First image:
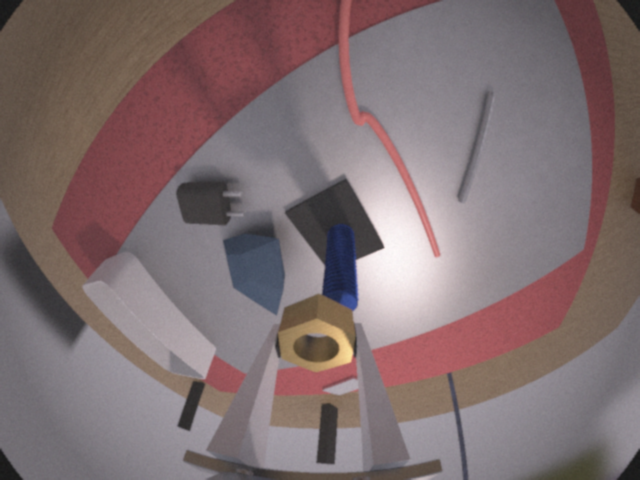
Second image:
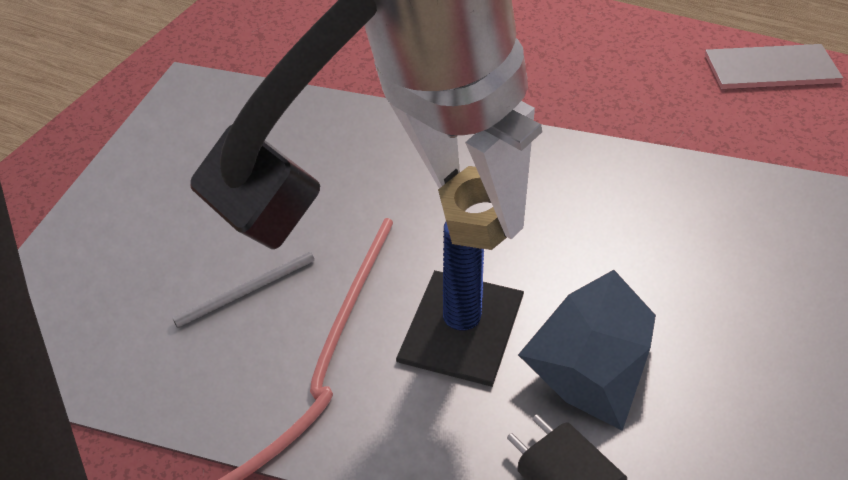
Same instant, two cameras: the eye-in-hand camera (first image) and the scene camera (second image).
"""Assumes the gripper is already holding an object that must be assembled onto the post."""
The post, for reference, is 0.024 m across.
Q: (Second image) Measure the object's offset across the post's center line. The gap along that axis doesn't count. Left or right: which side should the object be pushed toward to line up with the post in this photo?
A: left
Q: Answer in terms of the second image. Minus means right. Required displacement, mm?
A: 10.1 mm
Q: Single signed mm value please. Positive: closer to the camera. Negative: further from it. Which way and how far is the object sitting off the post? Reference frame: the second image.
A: 7.5
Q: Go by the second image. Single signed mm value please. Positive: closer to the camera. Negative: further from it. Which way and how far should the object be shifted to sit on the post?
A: -7.5
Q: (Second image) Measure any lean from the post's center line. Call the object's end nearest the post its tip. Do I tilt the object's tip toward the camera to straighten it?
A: Yes.
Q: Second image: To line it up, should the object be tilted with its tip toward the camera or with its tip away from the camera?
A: Tilt it 6° with its tip toward the camera.
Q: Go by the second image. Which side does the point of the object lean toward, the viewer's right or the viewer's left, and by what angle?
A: The viewer's right, 10°
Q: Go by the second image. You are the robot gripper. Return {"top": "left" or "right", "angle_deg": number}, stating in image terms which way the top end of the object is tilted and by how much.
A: {"top": "left", "angle_deg": 10}
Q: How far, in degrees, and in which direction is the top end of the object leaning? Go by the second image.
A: 10° to the left
